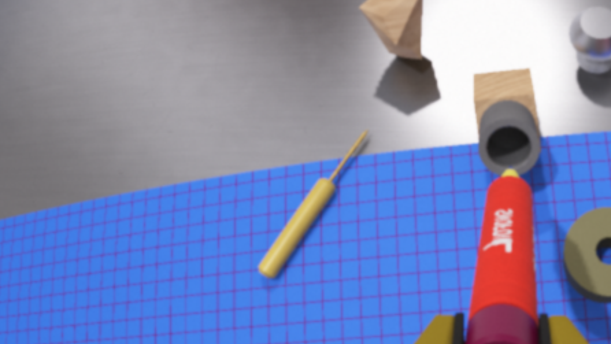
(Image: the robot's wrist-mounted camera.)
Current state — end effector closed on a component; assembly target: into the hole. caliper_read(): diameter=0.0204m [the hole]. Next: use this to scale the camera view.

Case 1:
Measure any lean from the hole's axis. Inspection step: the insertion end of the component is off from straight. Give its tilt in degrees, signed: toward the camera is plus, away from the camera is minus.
-4°

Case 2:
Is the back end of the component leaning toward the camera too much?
Yes
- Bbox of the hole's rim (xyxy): [486, 126, 531, 168]

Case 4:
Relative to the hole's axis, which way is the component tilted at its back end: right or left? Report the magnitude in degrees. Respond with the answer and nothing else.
2° left

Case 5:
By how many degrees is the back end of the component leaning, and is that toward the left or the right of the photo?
2°, toward the left.
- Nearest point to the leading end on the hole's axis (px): (511, 180)
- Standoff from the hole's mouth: 43 mm

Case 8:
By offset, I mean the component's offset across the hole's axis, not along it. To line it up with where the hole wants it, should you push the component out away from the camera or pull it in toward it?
Push out
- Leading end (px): (510, 168)
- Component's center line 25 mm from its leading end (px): (509, 187)
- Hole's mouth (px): (508, 148)
